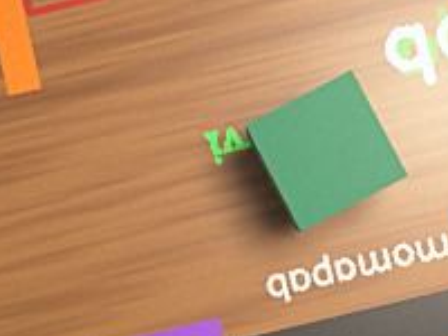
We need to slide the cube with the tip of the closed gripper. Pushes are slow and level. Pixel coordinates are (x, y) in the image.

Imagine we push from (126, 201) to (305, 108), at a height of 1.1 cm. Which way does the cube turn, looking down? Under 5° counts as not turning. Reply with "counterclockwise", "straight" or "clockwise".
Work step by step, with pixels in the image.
In the image, it goes mostly right.
The center of mass is at (322, 155).
The push's line passes above the center of mass.
Pushing right, above the center of mass, turns it clockwise.
Answer: clockwise
